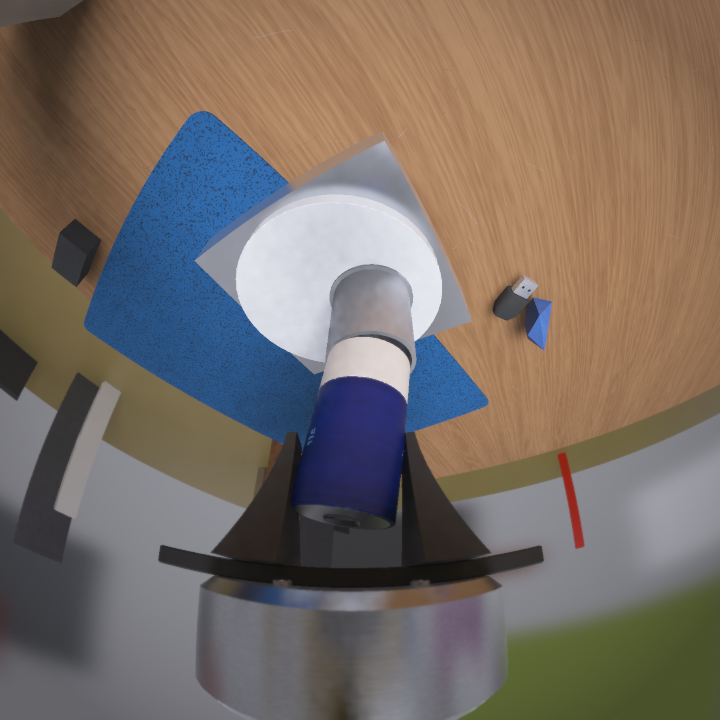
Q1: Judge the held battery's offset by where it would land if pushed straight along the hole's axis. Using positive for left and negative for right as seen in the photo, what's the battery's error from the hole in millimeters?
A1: +1 mm
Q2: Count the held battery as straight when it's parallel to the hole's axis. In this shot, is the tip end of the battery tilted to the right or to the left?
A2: It's tilted to the right.
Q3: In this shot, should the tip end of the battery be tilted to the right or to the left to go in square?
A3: It should be tilted to the left.
